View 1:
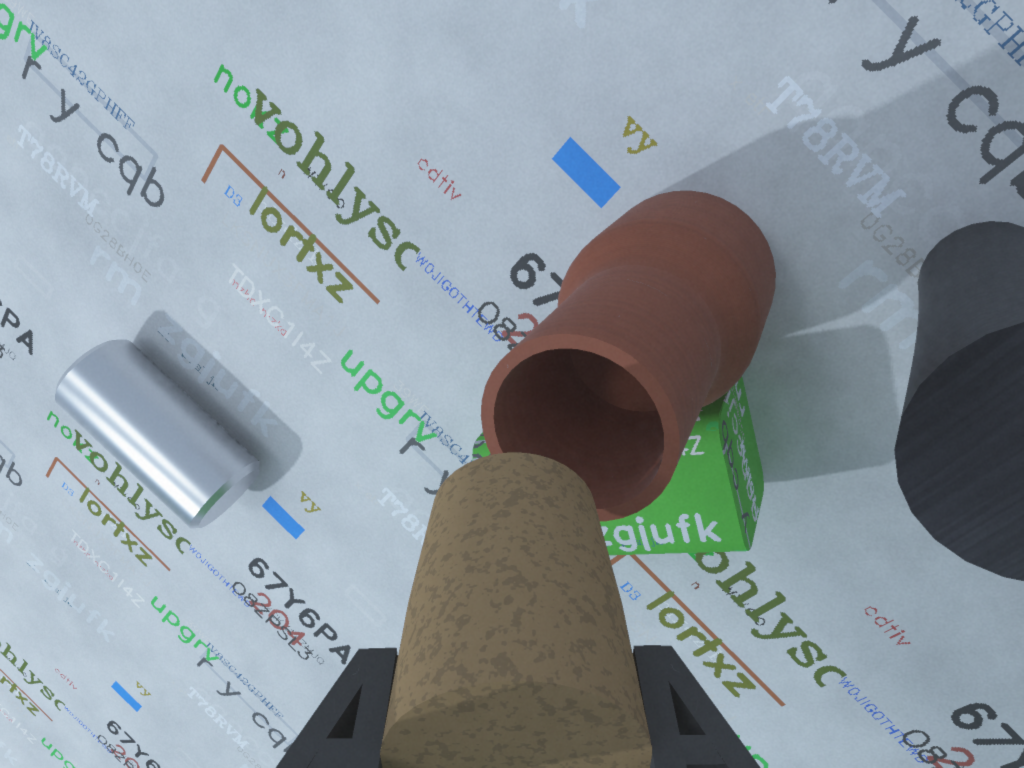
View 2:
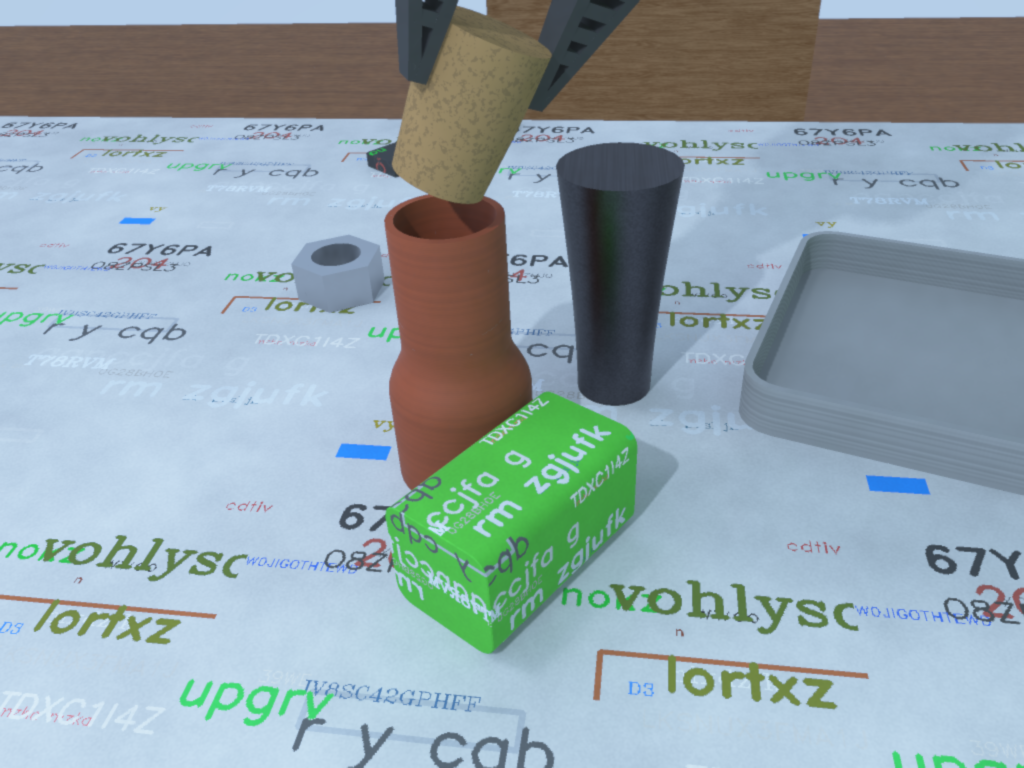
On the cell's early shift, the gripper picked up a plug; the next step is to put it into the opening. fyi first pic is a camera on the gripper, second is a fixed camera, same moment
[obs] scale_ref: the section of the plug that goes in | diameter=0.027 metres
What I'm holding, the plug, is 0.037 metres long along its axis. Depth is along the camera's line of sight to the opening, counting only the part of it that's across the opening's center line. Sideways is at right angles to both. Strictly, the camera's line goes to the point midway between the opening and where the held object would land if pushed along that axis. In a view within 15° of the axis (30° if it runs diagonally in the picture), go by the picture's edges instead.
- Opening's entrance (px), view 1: (575, 431)
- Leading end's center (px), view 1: (513, 515)
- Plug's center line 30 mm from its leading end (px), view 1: (515, 702)
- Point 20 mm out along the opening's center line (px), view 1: (528, 498)
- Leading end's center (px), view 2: (438, 179)
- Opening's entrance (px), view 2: (444, 216)
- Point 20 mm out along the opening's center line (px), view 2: (437, 141)
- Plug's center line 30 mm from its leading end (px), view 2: (481, 61)
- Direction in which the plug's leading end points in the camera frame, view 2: [-0.37, 0.79, 0.49]
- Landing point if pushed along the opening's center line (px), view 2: (443, 231)
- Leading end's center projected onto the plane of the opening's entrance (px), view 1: (546, 469)
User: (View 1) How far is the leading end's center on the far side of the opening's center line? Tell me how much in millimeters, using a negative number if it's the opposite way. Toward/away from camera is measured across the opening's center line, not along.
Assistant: 8.9
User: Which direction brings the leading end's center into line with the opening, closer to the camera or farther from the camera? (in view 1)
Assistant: Closer
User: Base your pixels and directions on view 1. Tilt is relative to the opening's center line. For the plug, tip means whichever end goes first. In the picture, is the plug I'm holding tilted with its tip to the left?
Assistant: Yes
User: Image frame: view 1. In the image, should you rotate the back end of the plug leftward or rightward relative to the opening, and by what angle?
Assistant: Leftward, 24.3°
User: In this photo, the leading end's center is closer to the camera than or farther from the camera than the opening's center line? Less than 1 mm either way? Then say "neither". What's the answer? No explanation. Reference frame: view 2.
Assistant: Closer
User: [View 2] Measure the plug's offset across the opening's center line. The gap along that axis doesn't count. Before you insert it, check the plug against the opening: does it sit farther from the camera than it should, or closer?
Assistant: Closer
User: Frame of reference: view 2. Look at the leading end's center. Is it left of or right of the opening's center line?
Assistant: Left
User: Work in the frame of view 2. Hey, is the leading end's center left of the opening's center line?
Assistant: Yes
